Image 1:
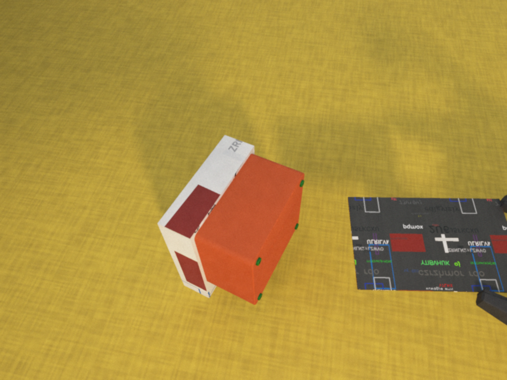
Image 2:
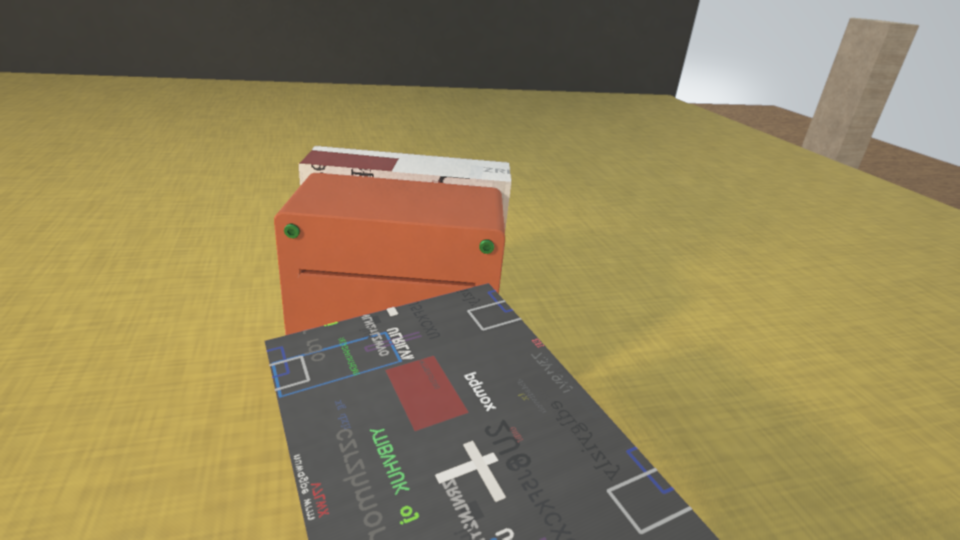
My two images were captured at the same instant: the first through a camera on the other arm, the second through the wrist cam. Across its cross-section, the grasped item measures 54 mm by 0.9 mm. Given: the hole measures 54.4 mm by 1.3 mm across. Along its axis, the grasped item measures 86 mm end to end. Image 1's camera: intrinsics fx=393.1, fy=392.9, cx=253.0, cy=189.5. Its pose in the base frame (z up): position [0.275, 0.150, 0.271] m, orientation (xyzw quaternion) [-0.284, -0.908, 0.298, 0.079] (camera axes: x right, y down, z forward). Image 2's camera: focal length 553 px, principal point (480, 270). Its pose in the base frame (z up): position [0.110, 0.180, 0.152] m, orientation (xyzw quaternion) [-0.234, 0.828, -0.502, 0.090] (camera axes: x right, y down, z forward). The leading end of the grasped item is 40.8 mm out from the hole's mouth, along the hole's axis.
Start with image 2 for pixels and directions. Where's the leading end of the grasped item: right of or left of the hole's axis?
right
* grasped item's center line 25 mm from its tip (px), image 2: (421, 376)
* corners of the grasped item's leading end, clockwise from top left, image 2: (270, 338), (483, 283), (483, 286), (271, 341)
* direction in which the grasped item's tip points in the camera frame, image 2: [-0.43, -0.47, 0.77]
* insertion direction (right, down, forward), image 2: [0.01, -0.48, 0.88]
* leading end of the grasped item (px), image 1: (352, 240)
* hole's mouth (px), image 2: (388, 278)
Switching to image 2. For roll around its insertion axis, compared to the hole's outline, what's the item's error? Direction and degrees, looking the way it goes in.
Counterclockwise 6°
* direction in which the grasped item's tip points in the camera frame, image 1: [-1.00, -0.01, 0.04]
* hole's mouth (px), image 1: (279, 232)
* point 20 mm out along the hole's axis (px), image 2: (377, 314)
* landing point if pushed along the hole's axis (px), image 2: (406, 236)
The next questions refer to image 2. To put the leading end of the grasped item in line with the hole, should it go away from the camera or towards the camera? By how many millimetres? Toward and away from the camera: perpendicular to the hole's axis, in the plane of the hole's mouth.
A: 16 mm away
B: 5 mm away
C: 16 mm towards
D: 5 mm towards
A
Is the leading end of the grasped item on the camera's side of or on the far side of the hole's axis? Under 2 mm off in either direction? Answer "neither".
camera's side
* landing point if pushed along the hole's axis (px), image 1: (284, 212)
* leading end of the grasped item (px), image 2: (384, 310)
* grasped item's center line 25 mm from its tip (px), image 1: (398, 241)
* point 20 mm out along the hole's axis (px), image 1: (310, 245)
